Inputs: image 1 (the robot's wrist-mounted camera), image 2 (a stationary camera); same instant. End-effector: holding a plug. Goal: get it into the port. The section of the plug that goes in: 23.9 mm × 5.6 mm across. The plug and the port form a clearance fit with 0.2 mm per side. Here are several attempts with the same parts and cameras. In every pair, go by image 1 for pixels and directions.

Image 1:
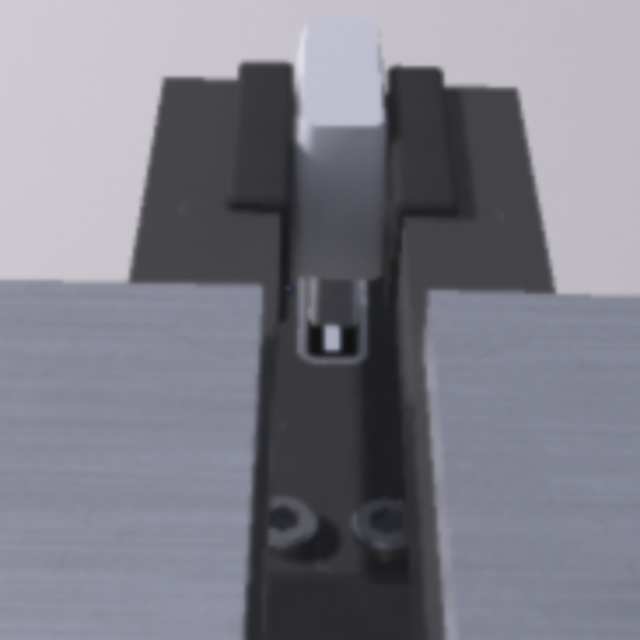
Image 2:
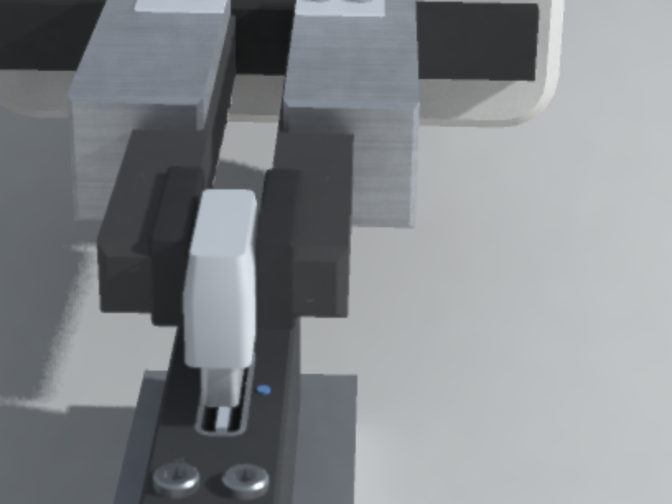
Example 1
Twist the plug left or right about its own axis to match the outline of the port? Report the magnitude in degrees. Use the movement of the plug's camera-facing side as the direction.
0°

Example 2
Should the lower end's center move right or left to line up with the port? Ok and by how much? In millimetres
0.0 mm

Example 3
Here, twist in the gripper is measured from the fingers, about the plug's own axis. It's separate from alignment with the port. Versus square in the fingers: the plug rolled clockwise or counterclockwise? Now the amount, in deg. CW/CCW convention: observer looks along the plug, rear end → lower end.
0°
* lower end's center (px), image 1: (333, 261)
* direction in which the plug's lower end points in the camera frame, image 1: [-0.04, 0.79, 0.61]

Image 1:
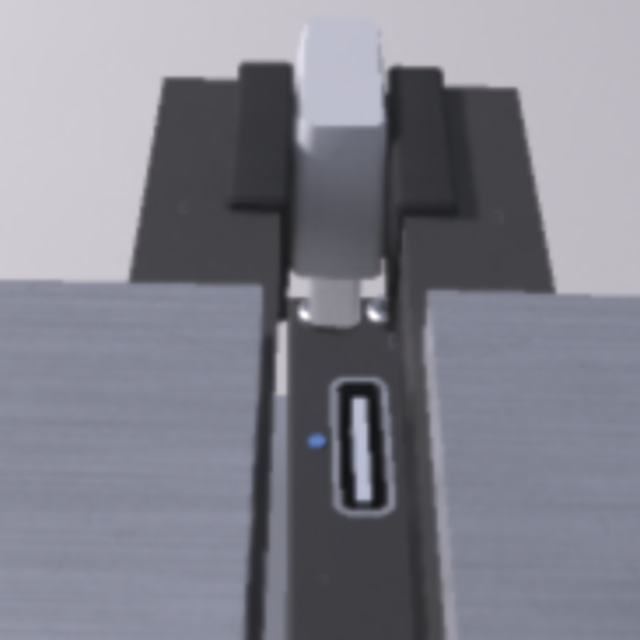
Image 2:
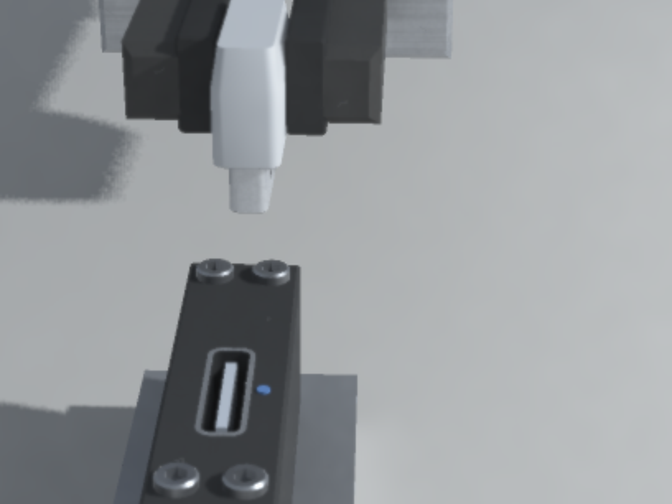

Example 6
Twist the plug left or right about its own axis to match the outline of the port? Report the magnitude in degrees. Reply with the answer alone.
right, 1°

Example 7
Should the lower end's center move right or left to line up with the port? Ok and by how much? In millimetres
right, 4.2 mm

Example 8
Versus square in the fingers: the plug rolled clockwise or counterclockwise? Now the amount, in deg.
0°
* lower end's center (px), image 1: (333, 261)
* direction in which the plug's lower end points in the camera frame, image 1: [-0.04, 0.79, 0.61]

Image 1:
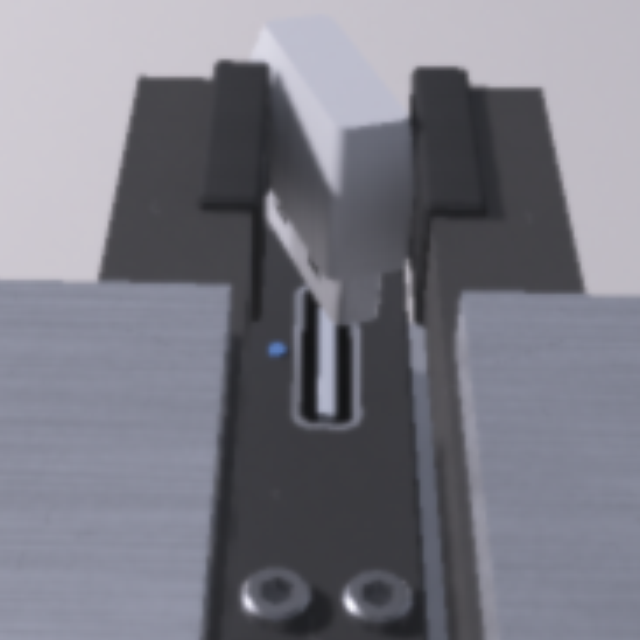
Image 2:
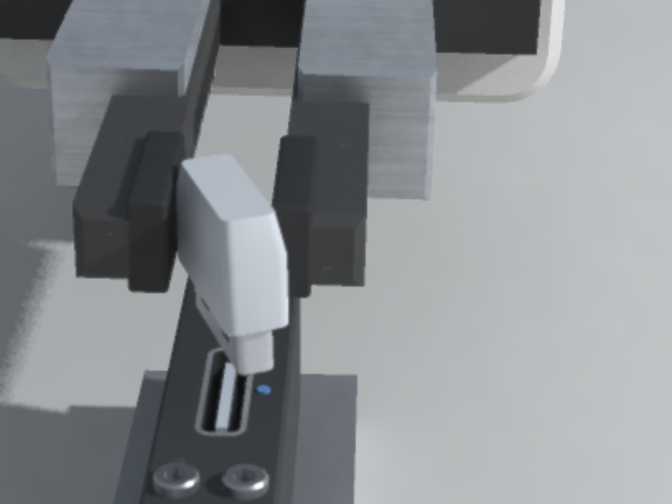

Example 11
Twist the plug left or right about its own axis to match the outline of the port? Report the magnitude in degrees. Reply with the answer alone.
left, 21°

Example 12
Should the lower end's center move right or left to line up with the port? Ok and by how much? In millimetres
right, 1.6 mm

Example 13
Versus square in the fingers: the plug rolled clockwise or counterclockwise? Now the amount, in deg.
counterclockwise, 21°
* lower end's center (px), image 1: (317, 260)
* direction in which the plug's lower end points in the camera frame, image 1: [-0.08, 0.79, 0.61]

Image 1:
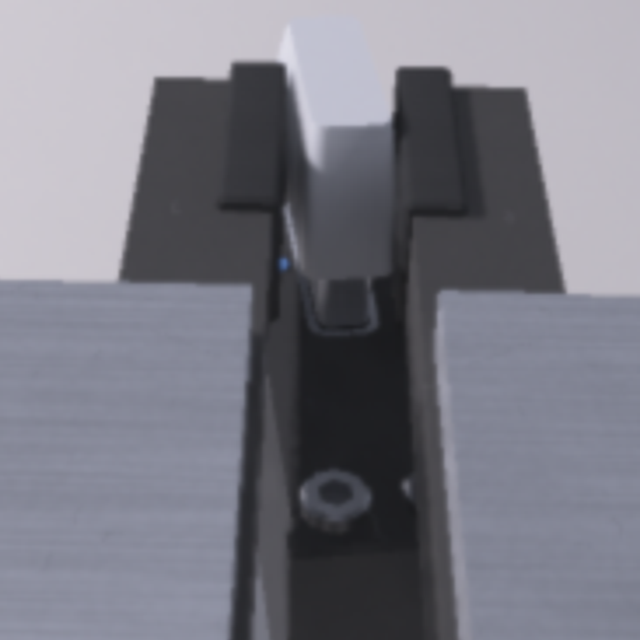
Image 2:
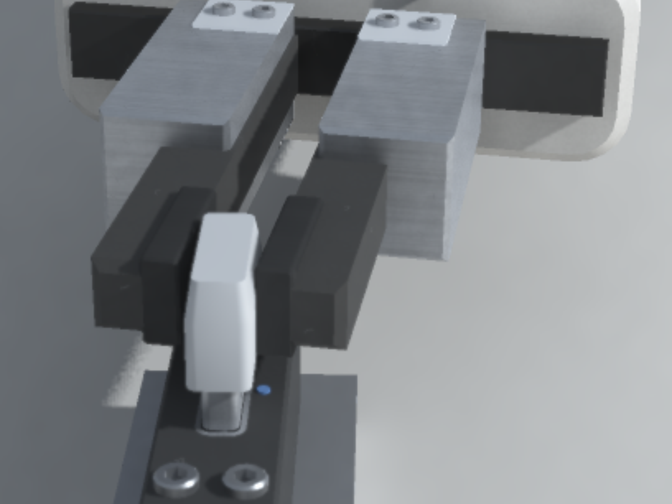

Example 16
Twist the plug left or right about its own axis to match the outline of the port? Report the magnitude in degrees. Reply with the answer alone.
0°

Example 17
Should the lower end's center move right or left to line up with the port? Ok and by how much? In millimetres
right, 0.1 mm

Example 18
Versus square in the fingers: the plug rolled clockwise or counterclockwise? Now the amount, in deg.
counterclockwise, 8°
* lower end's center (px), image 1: (329, 261)
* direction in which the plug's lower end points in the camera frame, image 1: [-0.04, 0.79, 0.61]
